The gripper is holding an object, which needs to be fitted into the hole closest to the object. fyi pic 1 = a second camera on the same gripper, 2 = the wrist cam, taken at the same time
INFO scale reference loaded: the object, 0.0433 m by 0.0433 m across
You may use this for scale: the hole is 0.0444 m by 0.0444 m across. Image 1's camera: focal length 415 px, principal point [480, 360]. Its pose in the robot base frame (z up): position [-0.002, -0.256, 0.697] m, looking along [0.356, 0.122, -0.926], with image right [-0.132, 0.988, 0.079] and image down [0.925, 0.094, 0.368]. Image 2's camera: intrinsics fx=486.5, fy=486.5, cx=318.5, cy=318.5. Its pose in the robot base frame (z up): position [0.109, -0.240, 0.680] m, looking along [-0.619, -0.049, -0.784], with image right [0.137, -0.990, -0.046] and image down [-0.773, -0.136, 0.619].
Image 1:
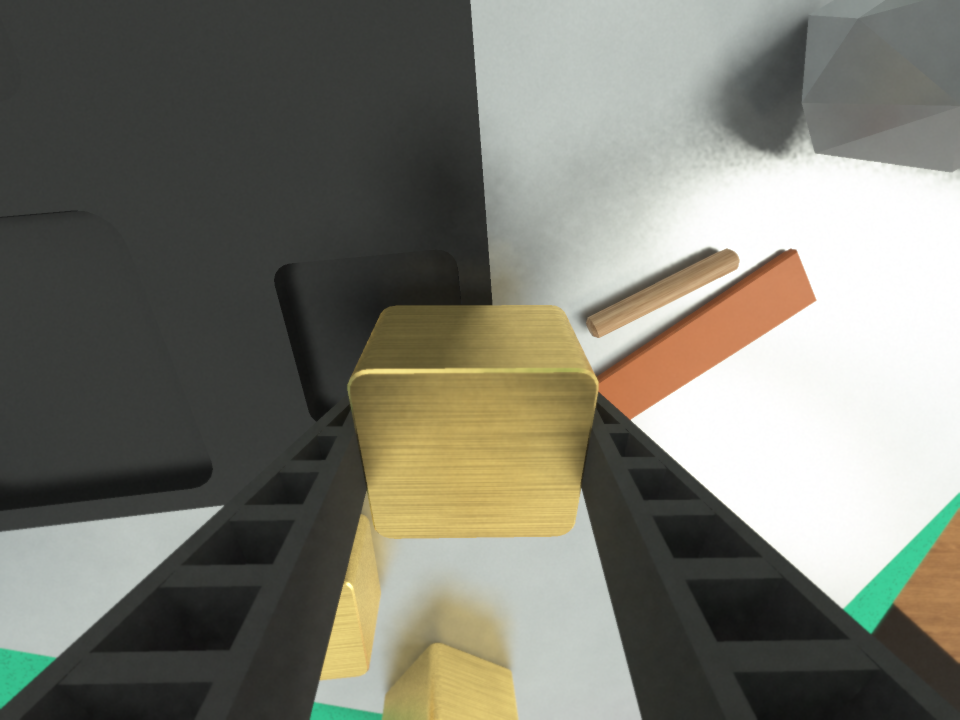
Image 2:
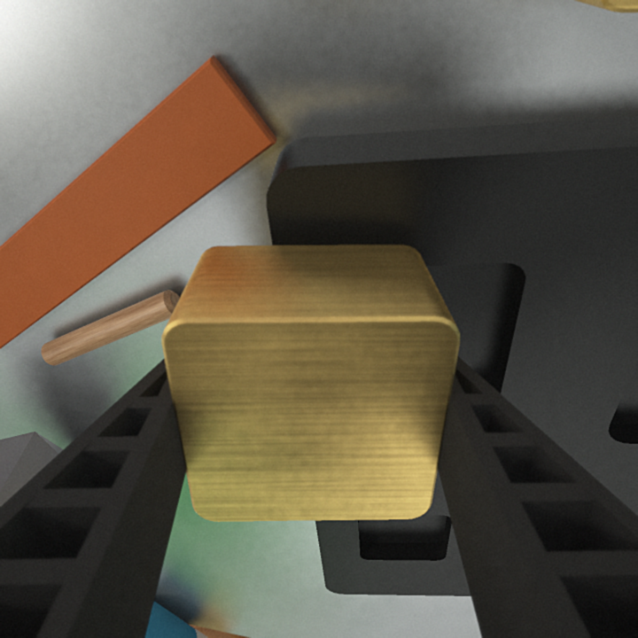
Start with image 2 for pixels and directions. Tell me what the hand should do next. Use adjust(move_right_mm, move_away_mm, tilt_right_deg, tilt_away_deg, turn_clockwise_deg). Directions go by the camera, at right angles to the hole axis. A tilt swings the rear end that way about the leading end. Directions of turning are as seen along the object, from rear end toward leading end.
adjust(22.9, 10.8, -4, 8, -4)
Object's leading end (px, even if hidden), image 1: [473, 384]
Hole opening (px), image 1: [379, 343]
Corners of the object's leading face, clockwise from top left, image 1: [379, 307], [566, 306], [550, 447], [397, 449]
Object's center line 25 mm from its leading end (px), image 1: [474, 453]
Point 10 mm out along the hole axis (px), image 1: [373, 357]
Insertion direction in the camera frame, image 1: [-0.08, -0.37, 0.93]
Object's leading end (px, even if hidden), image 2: [311, 340]
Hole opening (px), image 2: [414, 346]
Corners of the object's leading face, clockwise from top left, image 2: [199, 247], [421, 246], [401, 415], [221, 417]
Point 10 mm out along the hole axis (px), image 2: [419, 376]
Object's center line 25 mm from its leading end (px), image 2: [312, 420]
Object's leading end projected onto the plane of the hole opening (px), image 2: [313, 314]
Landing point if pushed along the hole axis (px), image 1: [471, 370]
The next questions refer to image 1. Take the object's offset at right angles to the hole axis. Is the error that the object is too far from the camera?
Yes
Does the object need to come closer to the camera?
Yes.
